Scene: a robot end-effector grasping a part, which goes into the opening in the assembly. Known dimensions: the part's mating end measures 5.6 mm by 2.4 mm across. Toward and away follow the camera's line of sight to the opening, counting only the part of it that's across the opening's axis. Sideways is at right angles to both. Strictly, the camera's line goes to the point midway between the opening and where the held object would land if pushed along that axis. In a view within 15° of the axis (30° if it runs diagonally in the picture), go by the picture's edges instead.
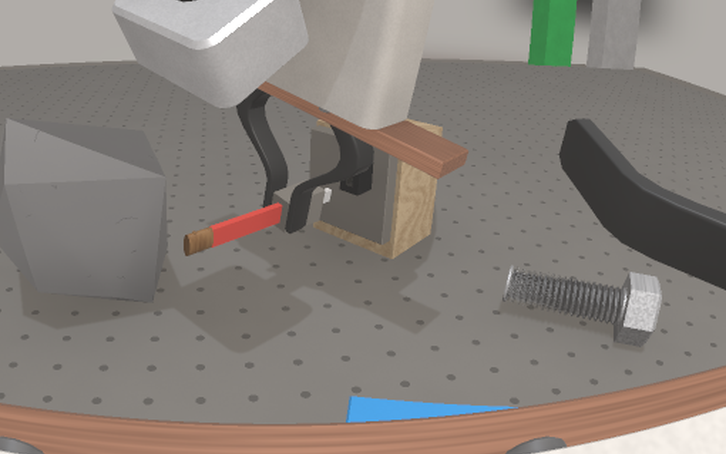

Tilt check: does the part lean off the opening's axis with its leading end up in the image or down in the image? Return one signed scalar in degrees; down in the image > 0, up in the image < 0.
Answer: 2

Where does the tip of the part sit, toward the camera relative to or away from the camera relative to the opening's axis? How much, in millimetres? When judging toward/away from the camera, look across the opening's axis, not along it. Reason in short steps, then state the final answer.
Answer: Leading end at (328, 194), opening at (349, 178)
Gap along the axis ≈ 7.7 mm
Pushed straight in, it lands at (339, 189)
Its miss has a component of 13.1 px away from the camera
Scale that way ≈ 1.69 px/mm
Offset = 13.1 / 1.69 = 7.8 mm
Answer: 7.8 mm away
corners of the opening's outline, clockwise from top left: (346, 170), (352, 172), (351, 186), (346, 184)
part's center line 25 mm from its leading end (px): (286, 209)
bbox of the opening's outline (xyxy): [346, 170, 352, 186]
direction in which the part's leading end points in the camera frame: [0.75, -0.20, 0.63]
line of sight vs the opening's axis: 41°
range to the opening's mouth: 24.8 cm
